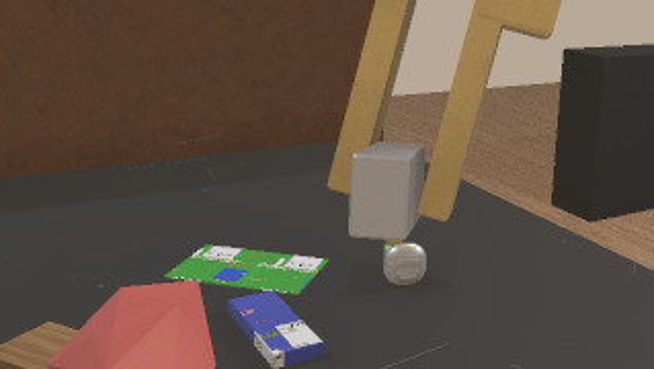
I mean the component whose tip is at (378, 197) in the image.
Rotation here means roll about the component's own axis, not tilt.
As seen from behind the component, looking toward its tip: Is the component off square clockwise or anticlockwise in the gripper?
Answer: Clockwise
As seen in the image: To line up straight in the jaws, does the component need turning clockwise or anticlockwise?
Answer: Clockwise
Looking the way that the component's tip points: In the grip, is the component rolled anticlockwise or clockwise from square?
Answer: Clockwise
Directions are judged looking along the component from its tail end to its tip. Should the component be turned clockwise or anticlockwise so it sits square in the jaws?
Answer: Anticlockwise
